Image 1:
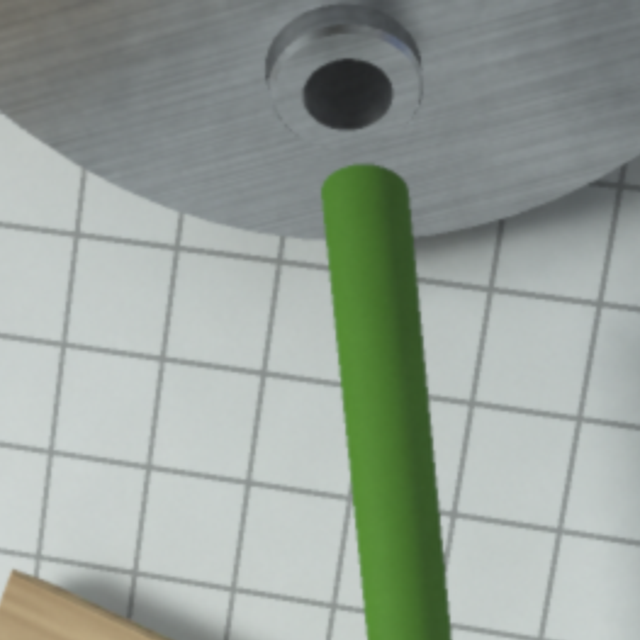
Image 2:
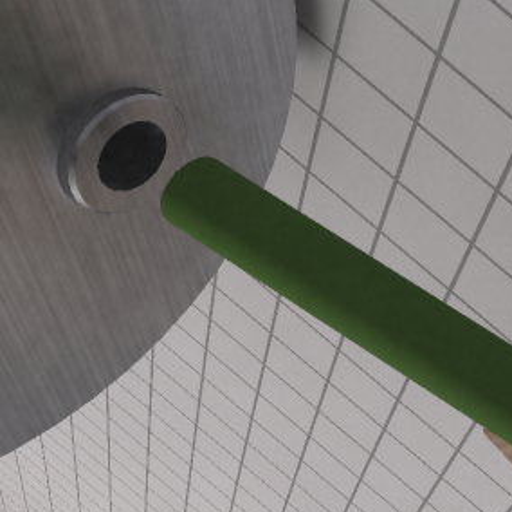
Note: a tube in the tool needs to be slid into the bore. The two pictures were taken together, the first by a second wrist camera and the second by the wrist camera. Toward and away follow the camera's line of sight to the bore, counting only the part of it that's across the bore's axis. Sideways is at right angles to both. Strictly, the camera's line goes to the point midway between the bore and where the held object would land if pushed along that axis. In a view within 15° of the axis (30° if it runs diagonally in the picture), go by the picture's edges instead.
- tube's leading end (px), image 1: [365, 194]
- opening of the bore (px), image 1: [348, 96]
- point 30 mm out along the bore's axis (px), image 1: [407, 446]
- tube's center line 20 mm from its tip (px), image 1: [388, 429]
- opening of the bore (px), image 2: [133, 156]
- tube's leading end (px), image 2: [192, 190]
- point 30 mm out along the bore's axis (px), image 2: [361, 289]
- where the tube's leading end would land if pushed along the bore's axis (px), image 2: [133, 155]
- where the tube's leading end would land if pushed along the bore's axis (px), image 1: [348, 96]
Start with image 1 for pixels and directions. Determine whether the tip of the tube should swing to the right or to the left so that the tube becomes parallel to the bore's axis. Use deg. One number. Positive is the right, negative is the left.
-4
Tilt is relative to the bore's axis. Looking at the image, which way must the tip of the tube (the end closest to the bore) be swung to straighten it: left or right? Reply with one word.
left
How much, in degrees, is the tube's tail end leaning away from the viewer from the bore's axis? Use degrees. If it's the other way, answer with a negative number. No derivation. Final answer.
1
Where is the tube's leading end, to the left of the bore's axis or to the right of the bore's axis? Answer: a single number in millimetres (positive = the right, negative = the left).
0.0
